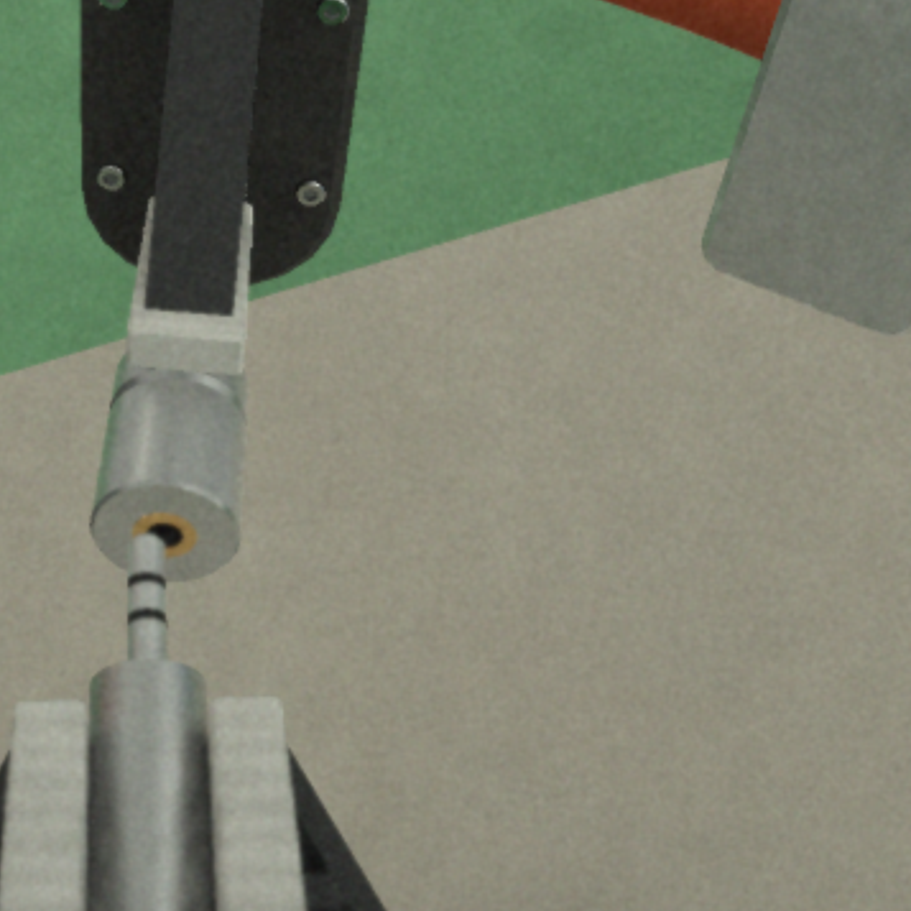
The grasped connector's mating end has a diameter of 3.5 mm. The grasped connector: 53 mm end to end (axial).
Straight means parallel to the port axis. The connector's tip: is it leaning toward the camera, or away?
toward

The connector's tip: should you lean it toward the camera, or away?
away

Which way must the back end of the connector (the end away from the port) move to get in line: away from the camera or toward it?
Toward it

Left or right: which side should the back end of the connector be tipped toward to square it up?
Left

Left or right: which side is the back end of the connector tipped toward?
Right

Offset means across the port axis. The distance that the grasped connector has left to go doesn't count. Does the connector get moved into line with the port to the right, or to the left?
right

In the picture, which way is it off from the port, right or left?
left

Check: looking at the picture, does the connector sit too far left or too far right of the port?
Too far left

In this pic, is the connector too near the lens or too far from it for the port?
Too near

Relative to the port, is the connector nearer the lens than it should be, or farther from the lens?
Nearer
